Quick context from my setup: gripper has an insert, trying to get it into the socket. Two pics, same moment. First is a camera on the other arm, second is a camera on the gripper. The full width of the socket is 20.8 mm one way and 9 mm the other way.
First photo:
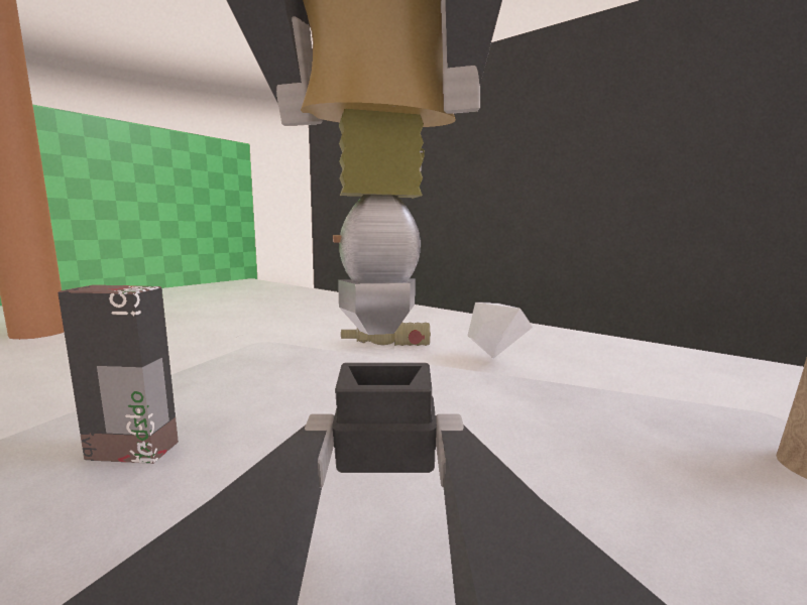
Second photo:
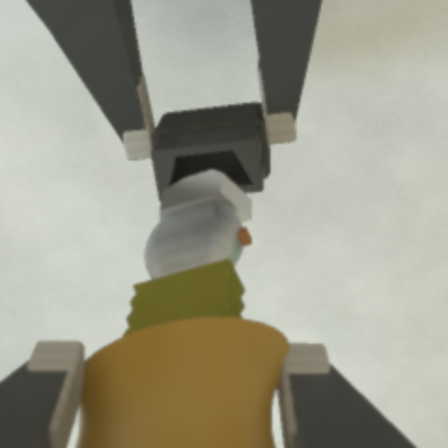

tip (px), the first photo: (380, 332)
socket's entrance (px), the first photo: (384, 375)
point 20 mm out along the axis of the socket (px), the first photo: (382, 308)
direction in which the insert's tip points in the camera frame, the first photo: [-0.01, 0.98, 0.18]
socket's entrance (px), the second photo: (207, 171)
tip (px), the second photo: (201, 181)
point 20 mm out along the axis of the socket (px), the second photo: (199, 204)
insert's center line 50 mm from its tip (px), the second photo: (180, 364)
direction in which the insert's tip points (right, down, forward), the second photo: [0.04, -0.51, 0.86]
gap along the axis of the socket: 15.0 mm
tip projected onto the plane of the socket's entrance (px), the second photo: (207, 157)
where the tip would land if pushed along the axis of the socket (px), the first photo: (381, 382)
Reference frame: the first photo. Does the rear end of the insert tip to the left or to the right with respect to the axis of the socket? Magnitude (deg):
right, 1.6°
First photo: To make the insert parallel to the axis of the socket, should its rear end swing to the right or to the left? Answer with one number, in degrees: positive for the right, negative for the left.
-1.6
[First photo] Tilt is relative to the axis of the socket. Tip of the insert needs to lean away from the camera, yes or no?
Yes
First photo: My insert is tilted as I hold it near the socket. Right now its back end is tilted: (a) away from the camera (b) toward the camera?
a
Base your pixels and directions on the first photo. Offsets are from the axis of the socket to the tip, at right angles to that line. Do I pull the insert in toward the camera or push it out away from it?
Push it out away from the camera, 3.3 mm.
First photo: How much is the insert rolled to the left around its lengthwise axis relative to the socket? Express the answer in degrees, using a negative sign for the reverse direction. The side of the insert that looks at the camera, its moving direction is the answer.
-12.7
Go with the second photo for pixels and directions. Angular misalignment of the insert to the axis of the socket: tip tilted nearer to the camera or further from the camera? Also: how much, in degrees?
nearer, 12.6°
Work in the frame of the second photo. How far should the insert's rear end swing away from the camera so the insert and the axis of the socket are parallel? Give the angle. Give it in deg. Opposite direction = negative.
-12.6
